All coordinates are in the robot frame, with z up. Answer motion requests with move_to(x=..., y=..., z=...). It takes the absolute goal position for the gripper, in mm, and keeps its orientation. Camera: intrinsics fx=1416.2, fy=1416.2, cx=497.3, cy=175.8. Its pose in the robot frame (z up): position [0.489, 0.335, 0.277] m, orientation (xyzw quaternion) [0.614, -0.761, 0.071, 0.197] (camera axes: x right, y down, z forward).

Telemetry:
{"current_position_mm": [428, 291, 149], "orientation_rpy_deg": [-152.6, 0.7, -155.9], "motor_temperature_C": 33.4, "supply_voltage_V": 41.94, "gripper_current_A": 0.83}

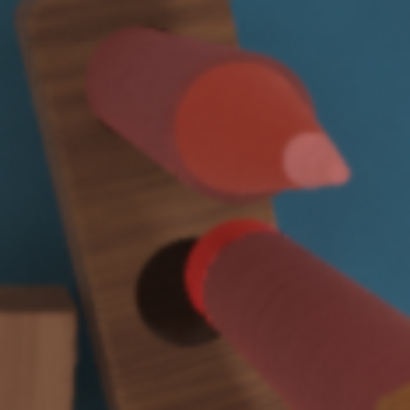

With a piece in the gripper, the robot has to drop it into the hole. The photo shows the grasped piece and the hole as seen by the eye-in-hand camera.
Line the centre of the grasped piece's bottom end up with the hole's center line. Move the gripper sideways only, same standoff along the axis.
move_to(x=424, y=298, z=149)

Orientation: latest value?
[-152.6, 0.7, -155.9]

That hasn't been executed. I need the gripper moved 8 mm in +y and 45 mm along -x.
move_to(x=383, y=299, z=149)
